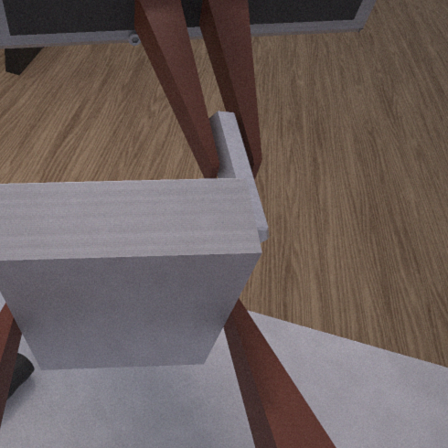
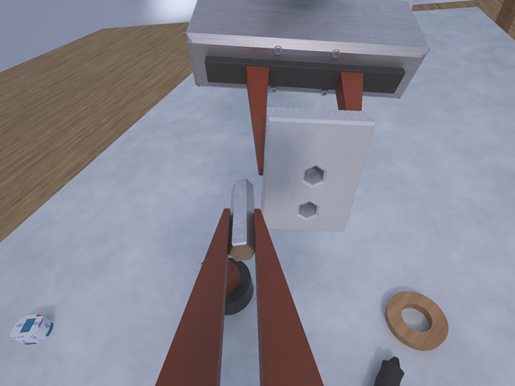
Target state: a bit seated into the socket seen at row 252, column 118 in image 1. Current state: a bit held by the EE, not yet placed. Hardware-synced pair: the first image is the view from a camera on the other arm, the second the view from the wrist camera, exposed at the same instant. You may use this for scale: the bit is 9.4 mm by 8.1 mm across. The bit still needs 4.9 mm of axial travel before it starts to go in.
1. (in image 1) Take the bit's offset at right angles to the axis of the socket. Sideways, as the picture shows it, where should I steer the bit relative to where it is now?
Further left
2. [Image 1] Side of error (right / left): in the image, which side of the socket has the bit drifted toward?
Right
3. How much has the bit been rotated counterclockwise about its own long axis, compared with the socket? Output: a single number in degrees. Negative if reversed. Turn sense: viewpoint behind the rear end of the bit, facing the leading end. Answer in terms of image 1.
-19
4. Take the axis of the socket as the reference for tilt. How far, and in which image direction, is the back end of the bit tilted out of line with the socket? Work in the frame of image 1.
3° to the left
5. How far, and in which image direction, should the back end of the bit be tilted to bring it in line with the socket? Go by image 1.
3° to the right
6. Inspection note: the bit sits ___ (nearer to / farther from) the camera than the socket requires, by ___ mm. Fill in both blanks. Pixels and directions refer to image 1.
Farther from, 9.3 mm
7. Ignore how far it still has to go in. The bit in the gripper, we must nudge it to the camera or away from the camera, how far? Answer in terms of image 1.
To the camera, 9.3 mm.
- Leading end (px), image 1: [251, 238]
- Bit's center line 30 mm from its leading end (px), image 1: [226, 145]
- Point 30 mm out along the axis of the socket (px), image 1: [114, 150]
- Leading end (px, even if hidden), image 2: [242, 186]
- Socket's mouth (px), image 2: [314, 176]
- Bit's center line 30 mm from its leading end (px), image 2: [241, 234]
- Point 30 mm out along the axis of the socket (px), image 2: [328, 219]
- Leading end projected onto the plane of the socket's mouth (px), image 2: [243, 180]
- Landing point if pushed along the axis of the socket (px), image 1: [255, 256]
